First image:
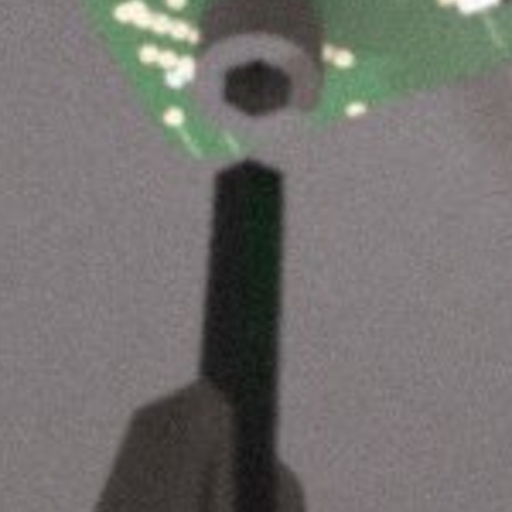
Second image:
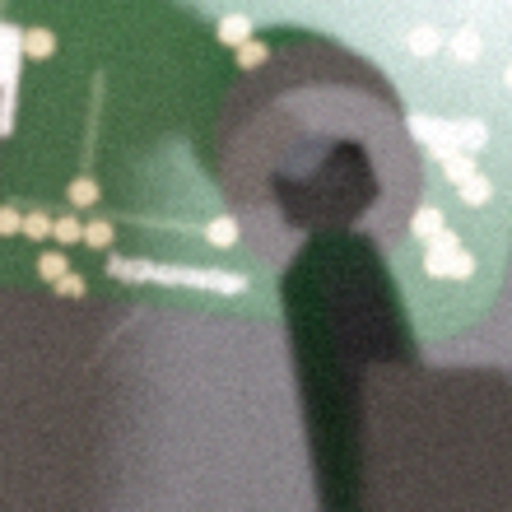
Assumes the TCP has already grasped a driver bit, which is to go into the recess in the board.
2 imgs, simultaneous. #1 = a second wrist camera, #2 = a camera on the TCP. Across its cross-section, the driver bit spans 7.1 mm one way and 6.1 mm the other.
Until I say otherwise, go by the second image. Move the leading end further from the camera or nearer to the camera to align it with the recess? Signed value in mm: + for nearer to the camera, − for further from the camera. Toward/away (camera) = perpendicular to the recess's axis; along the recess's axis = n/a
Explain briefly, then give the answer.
The second image: leading end at (337, 279), recess at (324, 184)
The first image: leading end at (250, 183), recess at (256, 88)
Let g be the gap along the axis, d the offset away from the second image's camera, and s the offset to the right in the second image
s ≈ -0.6 mm
In the second image it looks 5.4 mm out along the axis: 0.35 g + 0.94 d + 0.01 s = 5.4
In the first image it looks 8.4 mm out along the axis: 0.6 g - 0.49 d + 0.63 s = 8.4
Solving: g = 14.8 mm, d = 0.2 mm
Final answer: 0.2
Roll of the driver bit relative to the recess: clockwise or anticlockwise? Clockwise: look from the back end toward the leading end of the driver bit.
anticlockwise
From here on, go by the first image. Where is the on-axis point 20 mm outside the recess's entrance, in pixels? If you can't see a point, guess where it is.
(245, 228)
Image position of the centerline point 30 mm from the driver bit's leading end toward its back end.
(235, 454)
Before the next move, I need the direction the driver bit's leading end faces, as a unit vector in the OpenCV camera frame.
[0.03, -0.59, 0.81]
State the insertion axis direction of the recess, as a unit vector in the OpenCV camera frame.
[0.04, -0.57, 0.82]
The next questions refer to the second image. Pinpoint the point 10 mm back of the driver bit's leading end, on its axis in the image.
(353, 346)
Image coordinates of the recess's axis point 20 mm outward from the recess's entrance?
(354, 308)
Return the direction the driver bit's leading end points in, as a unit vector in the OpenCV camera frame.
[-0.09, -0.45, 0.89]
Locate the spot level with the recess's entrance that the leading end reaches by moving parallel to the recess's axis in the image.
(316, 190)
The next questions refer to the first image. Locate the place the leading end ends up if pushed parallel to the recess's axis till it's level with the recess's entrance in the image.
(258, 83)
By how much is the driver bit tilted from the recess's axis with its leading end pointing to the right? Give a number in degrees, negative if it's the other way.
-1
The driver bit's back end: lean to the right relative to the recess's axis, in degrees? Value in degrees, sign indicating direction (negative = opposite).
1
